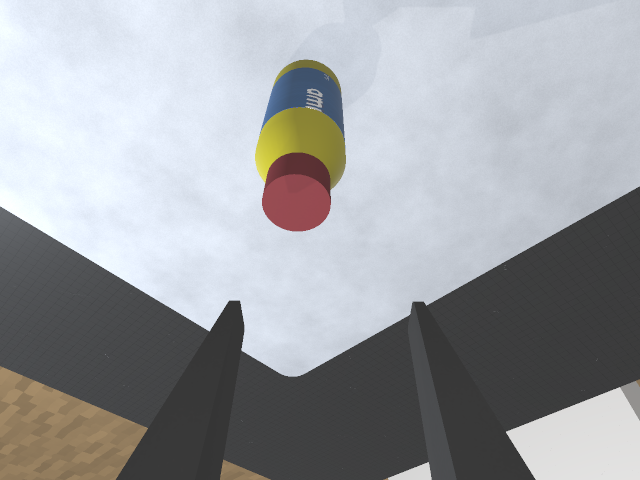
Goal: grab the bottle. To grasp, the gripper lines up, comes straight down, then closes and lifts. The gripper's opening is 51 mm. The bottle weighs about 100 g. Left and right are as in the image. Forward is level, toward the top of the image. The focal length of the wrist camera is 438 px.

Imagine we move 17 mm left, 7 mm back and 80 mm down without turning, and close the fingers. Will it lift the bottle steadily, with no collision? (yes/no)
yes

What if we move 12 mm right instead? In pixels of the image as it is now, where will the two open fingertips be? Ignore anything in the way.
(283, 313) and (451, 314)

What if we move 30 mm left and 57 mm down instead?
(190, 207) and (315, 207)
